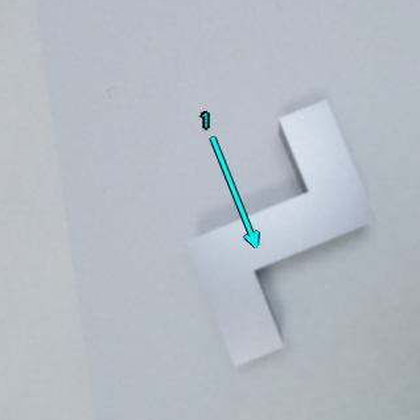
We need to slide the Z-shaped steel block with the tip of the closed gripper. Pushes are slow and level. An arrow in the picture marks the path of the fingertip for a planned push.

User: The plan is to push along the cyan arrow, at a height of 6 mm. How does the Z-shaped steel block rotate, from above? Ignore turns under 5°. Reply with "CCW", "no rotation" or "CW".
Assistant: CCW
